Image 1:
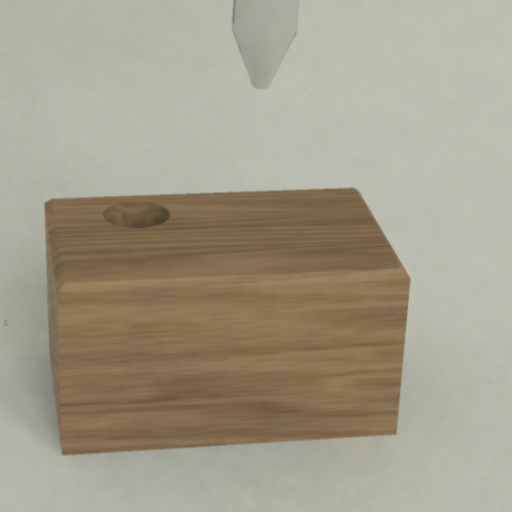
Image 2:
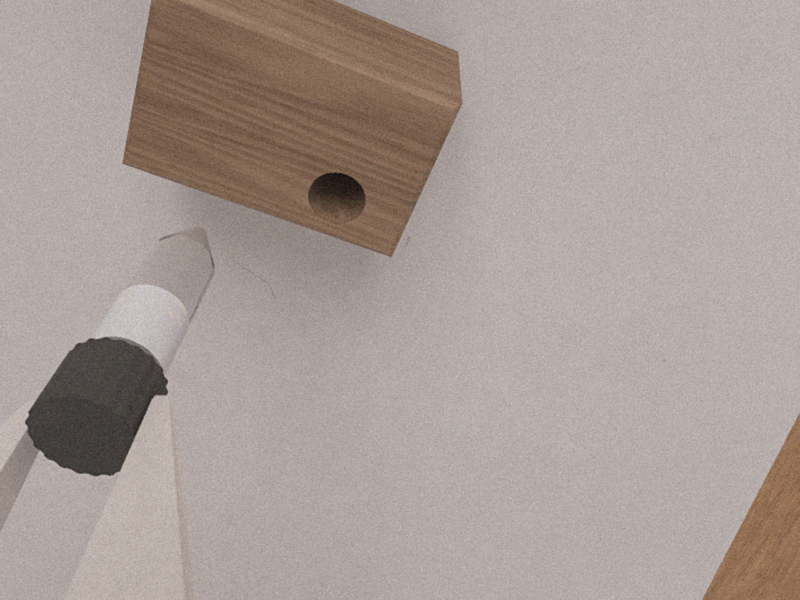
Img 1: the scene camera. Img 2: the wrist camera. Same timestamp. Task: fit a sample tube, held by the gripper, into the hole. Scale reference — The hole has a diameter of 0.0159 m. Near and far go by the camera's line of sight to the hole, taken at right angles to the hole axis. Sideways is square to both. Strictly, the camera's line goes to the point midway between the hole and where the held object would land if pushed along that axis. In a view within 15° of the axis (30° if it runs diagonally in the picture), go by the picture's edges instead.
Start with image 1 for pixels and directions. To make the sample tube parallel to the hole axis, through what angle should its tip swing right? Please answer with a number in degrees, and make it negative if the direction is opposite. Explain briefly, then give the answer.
Tip at (260, 86)
10 mm back along its center line: (263, 44)
If it were straight, that would be at (262, 44)
The difference has a component of 1.3 px right
At about 4.32 px/mm, that's 1.3 / 4.32 = 0.3 mm
Its rear end leans asin(0.3 / 10) = 2° that way, so its tip points left
So: 2
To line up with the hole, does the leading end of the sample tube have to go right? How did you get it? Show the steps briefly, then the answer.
Tip at (260, 86), hole at (136, 214)
Gap along the axis ≈ 28.9 mm
Pushed straight in, it lands at (256, 200)
Its miss has a component of 119.4 px right
Scale that way ≈ 4.16 px/mm
Offset = 119.4 / 4.16 = 28.7 mm
So: no
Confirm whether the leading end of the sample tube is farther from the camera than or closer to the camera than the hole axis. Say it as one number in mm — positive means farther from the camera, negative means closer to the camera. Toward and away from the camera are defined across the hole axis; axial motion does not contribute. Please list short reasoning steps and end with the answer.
Image 1: tip at (260, 86), hole at (136, 214)
Image 2: tip at (198, 233), hole at (336, 198)
Let g be the gap along the axis, d the offset away from image 1's camera, and s the offset to the right in image 1
s ≈ 28.7 mm
In image 1 it looks 30.0 mm out along the axis: 0.92 g + 0.4 d - 0.02 s = 30.0
In image 2 it looks 15.6 mm out along the axis: 0.49 g + 0.84 d - 0.24 s = 15.6
Solving: g = 28.9 mm, d = 9.9 mm
So: 9.9
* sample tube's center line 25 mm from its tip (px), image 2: (165, 292)
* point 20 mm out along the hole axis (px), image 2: (328, 236)
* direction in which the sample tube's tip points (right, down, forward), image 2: [0.06, -0.58, 0.81]
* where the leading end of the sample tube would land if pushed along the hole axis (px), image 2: (226, 178)
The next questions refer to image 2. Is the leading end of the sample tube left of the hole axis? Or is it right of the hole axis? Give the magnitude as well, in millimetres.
29.7 mm left
